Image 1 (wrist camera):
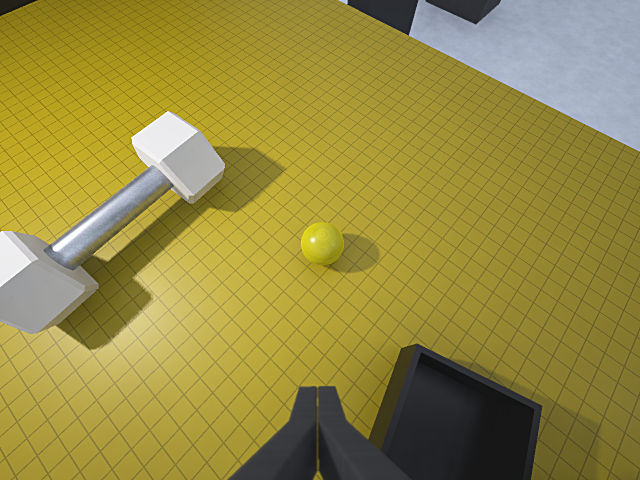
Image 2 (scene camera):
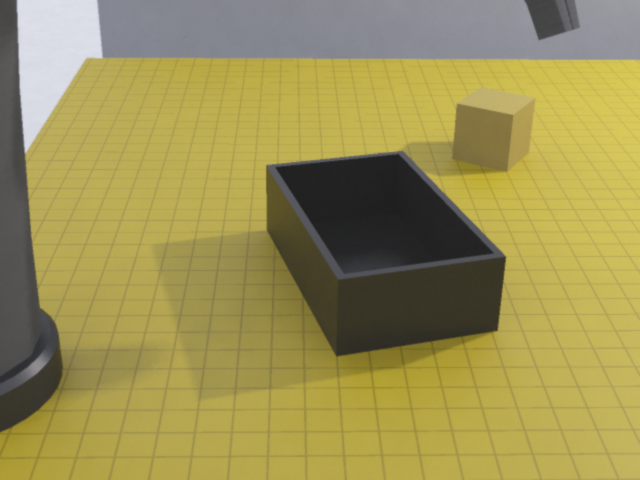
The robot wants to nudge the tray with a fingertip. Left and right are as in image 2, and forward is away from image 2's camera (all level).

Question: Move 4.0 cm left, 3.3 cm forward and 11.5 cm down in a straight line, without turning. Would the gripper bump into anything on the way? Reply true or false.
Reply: true
